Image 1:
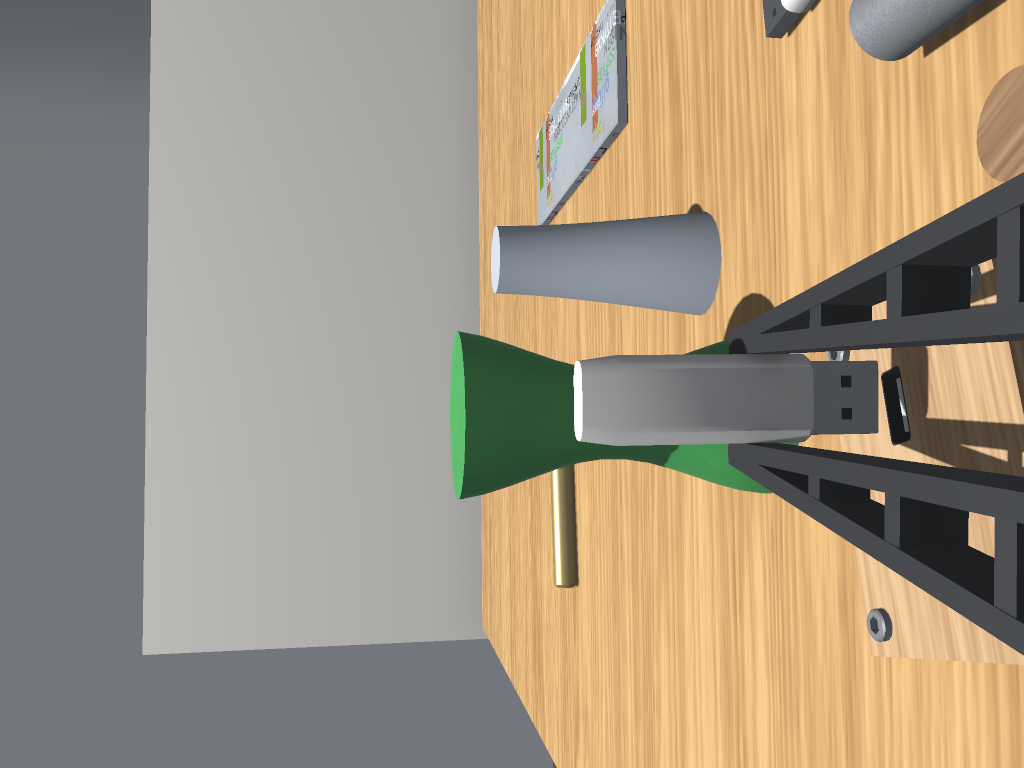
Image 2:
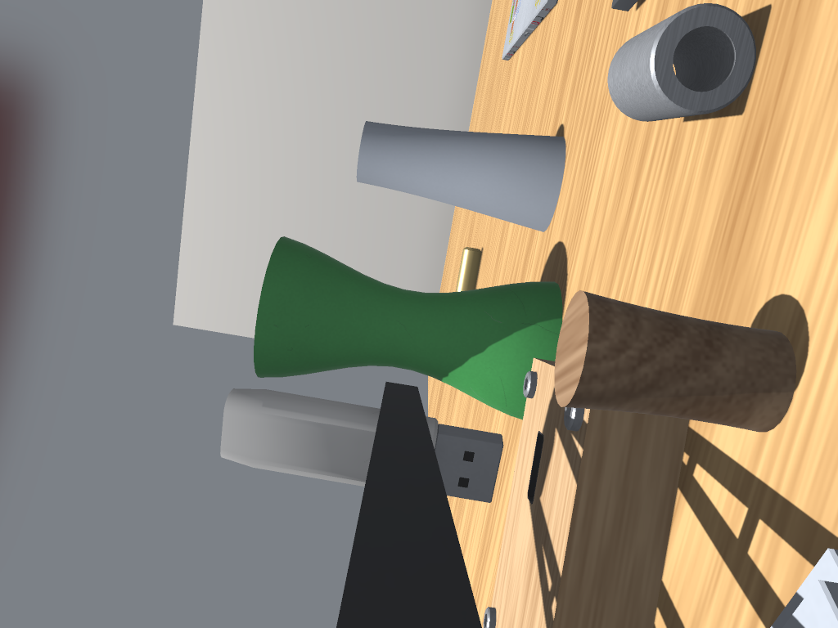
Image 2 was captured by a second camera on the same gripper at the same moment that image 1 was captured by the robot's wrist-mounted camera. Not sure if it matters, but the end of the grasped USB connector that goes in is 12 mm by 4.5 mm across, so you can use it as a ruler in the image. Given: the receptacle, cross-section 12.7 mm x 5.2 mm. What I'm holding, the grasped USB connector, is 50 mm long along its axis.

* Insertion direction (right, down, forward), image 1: [0.99, 0.00, 0.15]
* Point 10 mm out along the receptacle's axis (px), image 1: (842, 406)
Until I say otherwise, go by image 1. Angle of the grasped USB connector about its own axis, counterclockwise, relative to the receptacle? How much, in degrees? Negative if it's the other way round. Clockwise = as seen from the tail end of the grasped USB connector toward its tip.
-16
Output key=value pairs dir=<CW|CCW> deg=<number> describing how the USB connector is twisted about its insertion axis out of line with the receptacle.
dir=CW deg=16
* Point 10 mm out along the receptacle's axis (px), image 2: (484, 458)
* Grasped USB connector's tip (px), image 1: (871, 396)
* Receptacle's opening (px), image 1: (895, 405)
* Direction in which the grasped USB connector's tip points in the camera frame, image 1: [0.99, -0.01, 0.12]
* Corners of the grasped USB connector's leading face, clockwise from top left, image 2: (502, 433), (503, 445), (491, 503), (490, 491)
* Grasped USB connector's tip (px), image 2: (496, 468)
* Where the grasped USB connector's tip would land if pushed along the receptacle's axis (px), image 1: (918, 396)
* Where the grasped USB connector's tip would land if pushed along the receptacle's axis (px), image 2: (542, 476)
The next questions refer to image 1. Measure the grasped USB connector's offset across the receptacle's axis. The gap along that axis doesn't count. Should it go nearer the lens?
No
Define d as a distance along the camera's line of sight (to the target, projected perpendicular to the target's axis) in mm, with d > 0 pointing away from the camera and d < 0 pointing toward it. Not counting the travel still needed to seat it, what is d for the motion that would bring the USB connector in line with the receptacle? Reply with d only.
6
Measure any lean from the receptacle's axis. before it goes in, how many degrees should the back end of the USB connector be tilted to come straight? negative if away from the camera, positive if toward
+2°
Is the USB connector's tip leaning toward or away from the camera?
It's leaning toward the camera.
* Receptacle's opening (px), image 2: (535, 467)
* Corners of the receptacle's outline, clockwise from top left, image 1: (881, 375), (898, 366), (910, 438), (892, 444)
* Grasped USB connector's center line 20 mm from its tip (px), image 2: (388, 450)
